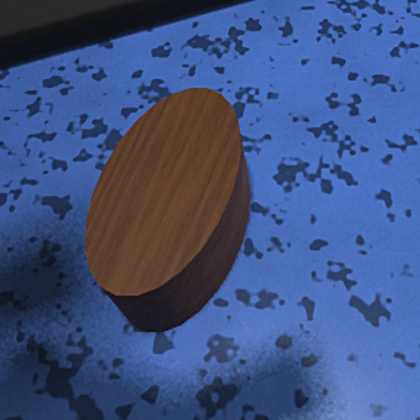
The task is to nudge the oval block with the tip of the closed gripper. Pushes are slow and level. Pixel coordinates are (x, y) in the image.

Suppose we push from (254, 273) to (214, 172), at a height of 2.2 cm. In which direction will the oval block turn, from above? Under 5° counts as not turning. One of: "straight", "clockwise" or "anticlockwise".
anticlockwise
